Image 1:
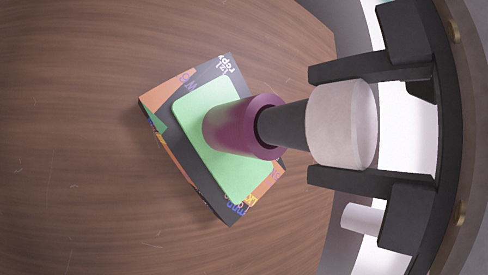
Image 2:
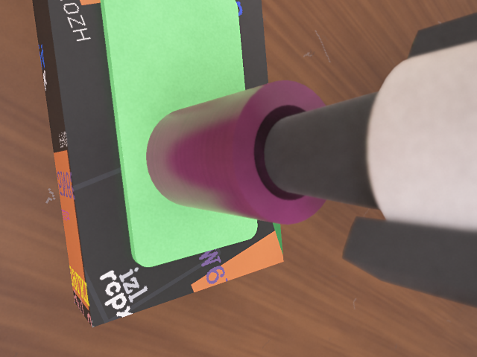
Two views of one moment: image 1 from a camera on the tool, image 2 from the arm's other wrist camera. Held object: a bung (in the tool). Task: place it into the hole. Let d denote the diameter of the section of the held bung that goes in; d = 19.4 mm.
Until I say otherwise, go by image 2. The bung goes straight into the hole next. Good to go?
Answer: Yes. It's lined up and straight, so guide it straight in.
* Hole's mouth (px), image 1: (271, 126)
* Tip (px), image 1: (271, 126)
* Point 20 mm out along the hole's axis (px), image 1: (308, 126)
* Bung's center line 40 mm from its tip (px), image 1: (360, 124)
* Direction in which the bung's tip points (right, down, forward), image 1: [-0.57, -0.03, 0.82]
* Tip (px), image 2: (293, 154)
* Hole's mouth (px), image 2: (291, 152)
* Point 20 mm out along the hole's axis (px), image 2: (373, 149)
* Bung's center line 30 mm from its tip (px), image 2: (436, 149)
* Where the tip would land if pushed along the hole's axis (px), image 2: (292, 154)
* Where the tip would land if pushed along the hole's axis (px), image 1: (270, 126)
